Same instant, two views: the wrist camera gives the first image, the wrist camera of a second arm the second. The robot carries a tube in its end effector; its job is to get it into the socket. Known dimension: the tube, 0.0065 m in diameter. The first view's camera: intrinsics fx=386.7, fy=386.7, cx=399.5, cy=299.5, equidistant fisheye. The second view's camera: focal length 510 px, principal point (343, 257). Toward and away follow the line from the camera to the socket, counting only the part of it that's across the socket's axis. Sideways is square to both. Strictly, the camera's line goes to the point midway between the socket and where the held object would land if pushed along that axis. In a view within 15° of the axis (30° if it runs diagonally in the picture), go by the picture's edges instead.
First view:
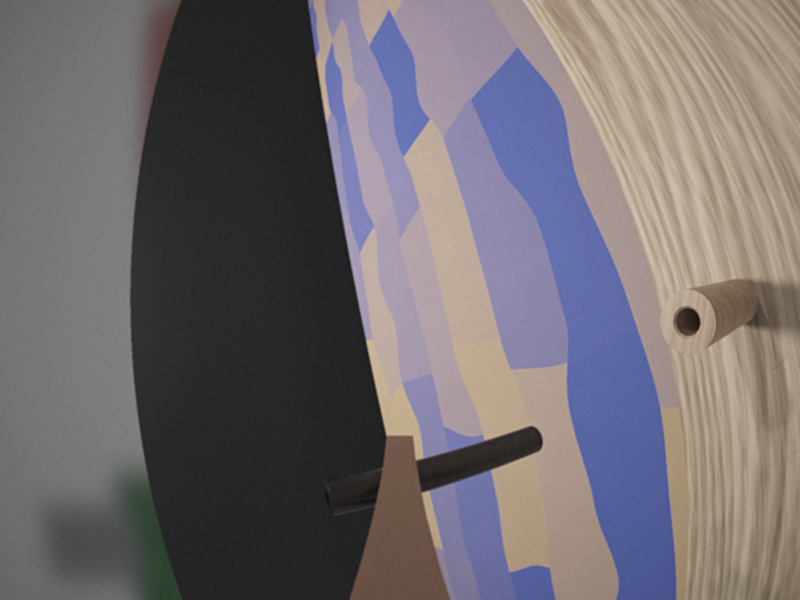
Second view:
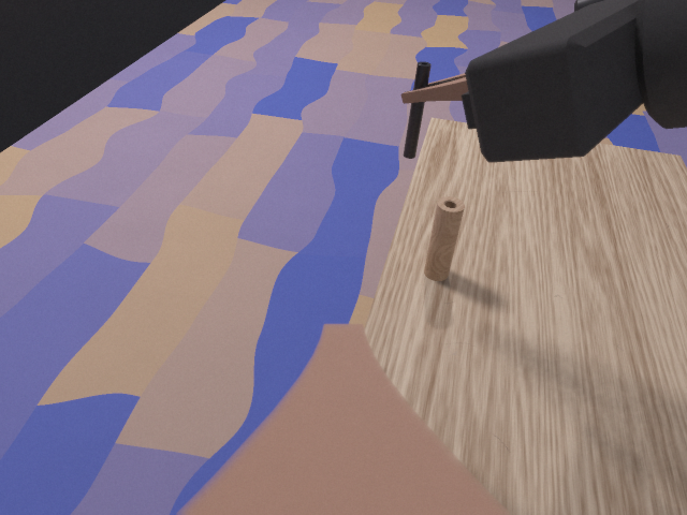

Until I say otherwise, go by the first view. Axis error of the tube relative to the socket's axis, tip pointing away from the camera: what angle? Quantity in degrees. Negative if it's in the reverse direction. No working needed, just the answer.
1

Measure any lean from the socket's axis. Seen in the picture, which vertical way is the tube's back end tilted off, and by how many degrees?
Up, 2°

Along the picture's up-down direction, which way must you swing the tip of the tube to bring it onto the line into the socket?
Upward

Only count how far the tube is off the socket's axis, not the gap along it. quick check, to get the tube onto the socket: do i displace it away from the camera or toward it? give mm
toward the camera, 29 mm

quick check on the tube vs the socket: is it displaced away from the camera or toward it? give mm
away from the camera, 29 mm

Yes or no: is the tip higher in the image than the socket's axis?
no

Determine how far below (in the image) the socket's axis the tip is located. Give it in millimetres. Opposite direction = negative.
11
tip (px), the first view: (532, 439)
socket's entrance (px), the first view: (687, 322)
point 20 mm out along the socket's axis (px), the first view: (652, 335)
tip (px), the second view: (409, 155)
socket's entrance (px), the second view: (451, 204)
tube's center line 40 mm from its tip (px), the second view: (421, 79)
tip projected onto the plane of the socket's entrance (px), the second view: (401, 211)
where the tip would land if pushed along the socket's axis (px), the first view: (618, 399)
